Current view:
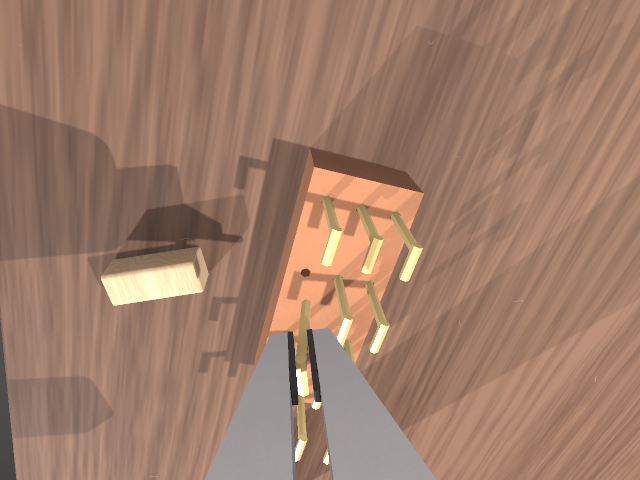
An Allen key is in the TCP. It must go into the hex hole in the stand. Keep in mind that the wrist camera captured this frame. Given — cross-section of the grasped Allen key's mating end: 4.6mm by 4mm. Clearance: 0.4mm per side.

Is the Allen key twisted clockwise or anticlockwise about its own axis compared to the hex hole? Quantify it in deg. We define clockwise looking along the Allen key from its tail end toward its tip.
Hard to tell from this view: somewhere between 1° anticlockwise and 32° anticlockwise. A closer look or another angle would help.
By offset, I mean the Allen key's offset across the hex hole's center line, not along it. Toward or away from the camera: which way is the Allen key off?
Away from the camera
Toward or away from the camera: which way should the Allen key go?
Toward the camera
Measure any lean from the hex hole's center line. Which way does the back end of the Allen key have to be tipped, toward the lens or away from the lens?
Away from the lens
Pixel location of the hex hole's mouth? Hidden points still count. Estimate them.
(305, 272)
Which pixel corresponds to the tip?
(306, 303)
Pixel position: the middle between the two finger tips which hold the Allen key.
(300, 337)
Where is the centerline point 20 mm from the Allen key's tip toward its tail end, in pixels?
(304, 330)
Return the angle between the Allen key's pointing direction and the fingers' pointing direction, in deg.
7°
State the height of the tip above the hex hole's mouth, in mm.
24.6 mm
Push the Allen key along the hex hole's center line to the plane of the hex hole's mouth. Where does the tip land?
(303, 274)
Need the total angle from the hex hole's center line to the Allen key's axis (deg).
6°
